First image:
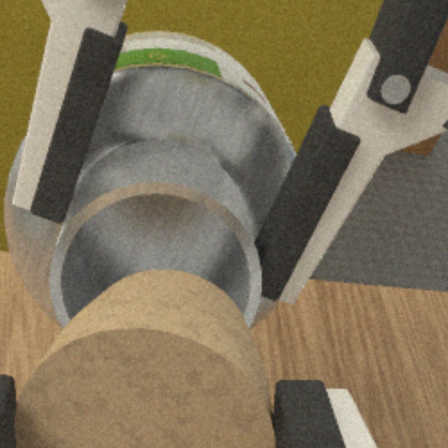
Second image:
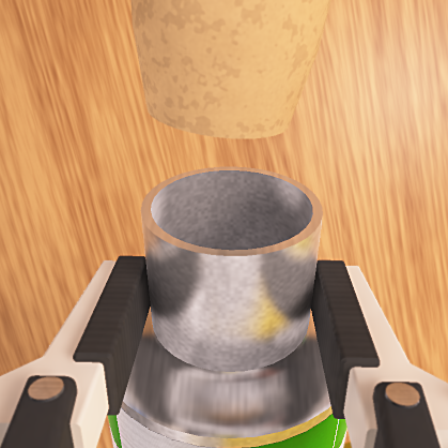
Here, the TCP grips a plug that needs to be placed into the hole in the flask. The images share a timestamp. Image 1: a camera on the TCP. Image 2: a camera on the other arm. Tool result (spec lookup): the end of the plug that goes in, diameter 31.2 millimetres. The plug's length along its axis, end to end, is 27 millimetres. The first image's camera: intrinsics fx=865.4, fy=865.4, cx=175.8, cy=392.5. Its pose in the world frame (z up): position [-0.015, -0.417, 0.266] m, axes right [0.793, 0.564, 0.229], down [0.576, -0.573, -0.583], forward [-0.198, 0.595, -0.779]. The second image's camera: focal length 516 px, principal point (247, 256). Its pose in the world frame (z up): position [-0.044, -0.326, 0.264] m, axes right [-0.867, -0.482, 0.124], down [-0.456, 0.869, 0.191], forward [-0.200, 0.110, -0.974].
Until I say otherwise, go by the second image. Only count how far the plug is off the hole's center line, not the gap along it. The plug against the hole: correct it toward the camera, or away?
toward the camera
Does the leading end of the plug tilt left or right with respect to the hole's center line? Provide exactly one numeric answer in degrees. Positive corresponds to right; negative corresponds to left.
-5.8
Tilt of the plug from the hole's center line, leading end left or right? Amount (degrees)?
left, 5.8°
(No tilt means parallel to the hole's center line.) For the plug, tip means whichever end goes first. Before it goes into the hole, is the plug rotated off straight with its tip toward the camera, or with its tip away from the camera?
It's rotated with its tip toward the camera.
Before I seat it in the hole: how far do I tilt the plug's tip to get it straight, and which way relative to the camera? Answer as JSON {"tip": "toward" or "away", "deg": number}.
{"tip": "away", "deg": 3.2}
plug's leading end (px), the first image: (166, 348)
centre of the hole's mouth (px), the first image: (155, 287)
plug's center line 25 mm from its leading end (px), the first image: (145, 437)
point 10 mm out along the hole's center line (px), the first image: (155, 311)
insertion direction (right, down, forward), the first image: [-0.01, -0.49, 0.87]
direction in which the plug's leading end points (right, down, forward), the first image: [0.10, -0.50, 0.86]
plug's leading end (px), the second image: (219, 114)
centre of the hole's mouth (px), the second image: (232, 205)
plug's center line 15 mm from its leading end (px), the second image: (228, 25)
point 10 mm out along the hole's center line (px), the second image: (233, 157)
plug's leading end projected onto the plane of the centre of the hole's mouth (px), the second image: (219, 199)
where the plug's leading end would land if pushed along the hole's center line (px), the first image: (166, 302)
